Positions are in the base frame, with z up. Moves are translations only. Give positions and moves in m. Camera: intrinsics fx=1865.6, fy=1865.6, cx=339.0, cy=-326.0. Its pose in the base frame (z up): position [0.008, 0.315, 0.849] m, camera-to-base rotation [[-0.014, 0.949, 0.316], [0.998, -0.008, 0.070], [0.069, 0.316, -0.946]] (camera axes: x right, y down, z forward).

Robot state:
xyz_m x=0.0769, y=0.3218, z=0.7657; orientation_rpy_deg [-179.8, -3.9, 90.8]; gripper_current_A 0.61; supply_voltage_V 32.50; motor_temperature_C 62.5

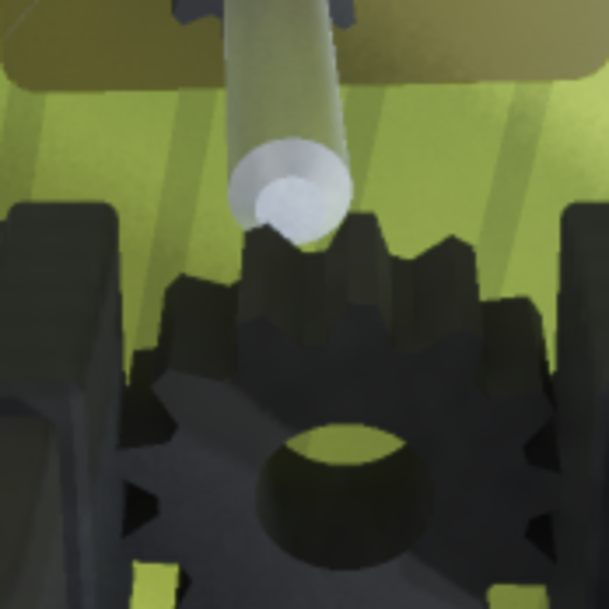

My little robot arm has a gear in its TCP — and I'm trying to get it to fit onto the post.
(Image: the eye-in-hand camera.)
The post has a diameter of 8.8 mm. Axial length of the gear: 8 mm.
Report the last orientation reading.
[-179.8, -3.9, 90.8]
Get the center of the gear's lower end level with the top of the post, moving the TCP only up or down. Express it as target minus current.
x=0.0000, y=0.0000, z=-0.0251
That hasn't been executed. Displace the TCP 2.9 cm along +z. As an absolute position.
x=0.0769, y=0.3218, z=0.7947
